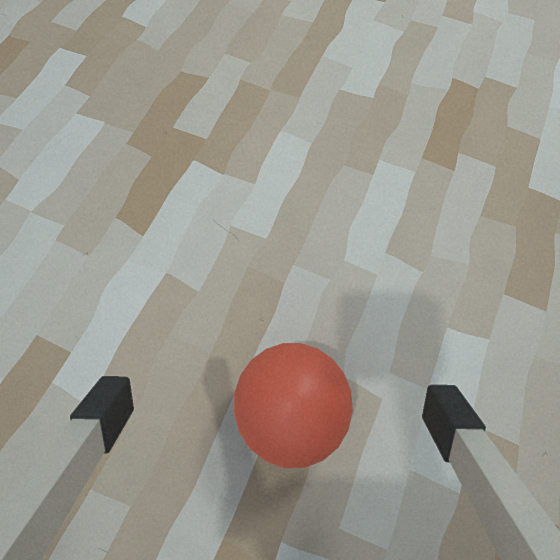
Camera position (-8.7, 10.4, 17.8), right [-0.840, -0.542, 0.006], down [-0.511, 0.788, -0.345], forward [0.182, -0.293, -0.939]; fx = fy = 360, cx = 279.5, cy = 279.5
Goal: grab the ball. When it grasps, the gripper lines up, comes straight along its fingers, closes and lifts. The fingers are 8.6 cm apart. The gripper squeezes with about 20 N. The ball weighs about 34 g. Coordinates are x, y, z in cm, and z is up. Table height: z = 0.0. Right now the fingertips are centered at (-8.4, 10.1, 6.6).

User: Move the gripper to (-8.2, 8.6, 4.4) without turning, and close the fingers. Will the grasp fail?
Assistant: Yes

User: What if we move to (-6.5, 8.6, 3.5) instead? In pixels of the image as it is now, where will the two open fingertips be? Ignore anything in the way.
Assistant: (149, 338) and (365, 343)
